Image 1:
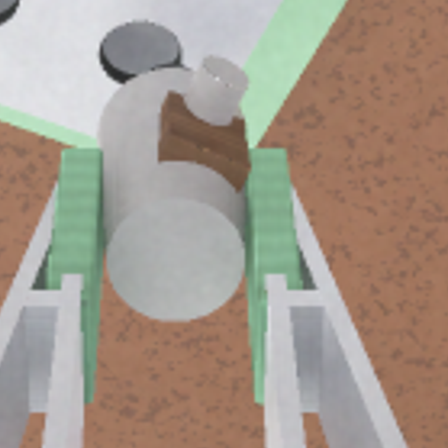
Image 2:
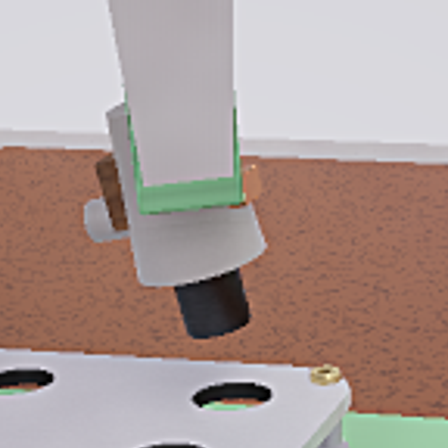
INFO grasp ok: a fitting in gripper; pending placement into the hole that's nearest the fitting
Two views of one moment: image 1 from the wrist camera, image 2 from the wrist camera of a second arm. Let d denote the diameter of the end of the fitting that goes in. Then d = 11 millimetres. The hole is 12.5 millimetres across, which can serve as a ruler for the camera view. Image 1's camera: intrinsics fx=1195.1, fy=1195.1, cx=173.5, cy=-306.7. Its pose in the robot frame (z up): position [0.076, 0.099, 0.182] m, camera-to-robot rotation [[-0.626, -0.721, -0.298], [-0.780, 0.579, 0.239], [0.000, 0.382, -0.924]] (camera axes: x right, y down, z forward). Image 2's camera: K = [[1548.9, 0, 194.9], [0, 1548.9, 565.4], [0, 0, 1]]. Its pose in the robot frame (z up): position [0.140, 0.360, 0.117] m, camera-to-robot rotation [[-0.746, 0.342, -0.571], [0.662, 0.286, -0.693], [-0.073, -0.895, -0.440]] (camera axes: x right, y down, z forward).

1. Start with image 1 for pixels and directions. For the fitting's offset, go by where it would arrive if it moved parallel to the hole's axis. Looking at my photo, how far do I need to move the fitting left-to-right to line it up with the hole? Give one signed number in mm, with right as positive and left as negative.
-4.8 mm
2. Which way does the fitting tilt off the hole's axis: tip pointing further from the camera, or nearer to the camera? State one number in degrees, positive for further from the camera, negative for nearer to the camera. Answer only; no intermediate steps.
11.0
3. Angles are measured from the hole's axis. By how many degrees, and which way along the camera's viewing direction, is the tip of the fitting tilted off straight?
11.0° away from the camera
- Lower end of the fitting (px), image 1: [170, 95]
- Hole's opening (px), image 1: [140, 55]
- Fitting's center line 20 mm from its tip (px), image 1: [173, 174]
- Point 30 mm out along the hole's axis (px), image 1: [134, 203]
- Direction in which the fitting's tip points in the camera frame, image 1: [-0.02, -0.20, 0.98]
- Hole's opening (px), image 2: [232, 396]
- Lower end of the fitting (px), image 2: [219, 326]
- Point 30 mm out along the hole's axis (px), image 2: [220, 212]
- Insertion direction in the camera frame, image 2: [0.07, 0.90, 0.44]
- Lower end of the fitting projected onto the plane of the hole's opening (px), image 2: [223, 386]
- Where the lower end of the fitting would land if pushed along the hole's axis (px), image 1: [171, 49]
